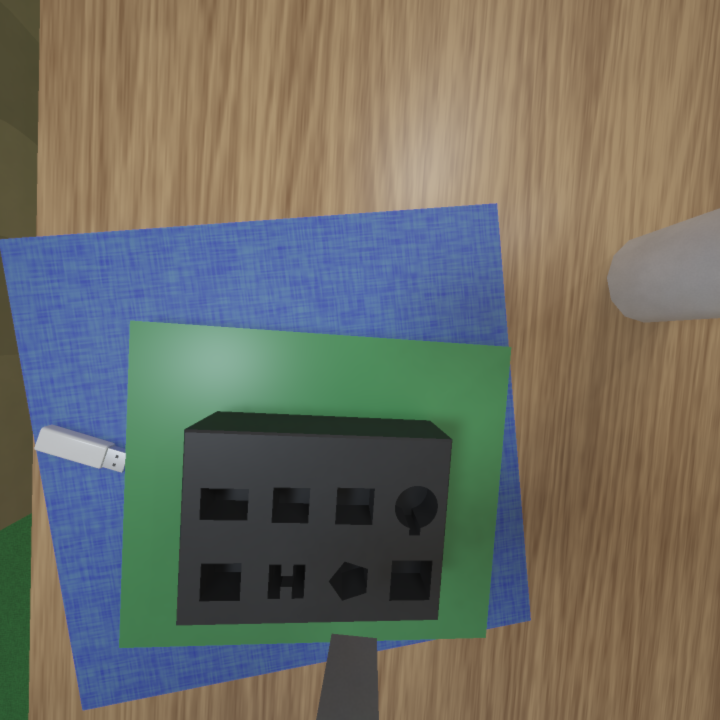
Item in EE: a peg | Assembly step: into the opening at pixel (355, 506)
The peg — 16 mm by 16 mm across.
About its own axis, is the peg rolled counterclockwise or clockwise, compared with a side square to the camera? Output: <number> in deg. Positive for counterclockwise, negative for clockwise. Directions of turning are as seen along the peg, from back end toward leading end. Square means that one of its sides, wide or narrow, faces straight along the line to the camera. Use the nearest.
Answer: 1
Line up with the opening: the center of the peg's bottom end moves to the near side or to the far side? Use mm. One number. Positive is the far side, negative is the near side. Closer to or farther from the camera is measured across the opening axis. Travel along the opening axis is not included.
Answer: -31.4
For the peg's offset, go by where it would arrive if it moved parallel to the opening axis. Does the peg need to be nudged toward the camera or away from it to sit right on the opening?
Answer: Toward it
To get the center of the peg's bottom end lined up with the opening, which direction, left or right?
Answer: right
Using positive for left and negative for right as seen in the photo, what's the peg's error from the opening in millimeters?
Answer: +5.1 mm
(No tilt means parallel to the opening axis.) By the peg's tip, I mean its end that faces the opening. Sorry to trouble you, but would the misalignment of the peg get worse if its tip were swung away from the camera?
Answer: Yes
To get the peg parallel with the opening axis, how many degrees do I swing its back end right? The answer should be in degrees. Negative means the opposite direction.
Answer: 6
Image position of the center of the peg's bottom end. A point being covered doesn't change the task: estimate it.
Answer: (352, 660)
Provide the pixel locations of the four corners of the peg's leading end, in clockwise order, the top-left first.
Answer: (334, 634), (374, 638), (371, 687), (331, 683)
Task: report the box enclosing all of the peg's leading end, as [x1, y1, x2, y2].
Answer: [331, 634, 374, 687]
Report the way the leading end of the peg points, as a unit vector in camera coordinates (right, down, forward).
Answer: [0.04, 0.20, 0.98]
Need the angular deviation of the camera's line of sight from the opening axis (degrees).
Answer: 32°
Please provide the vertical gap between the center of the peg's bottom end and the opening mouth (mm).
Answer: 37.9 mm
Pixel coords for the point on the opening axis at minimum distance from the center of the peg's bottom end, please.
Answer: (361, 572)
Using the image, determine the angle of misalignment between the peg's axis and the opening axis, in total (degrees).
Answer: 16°
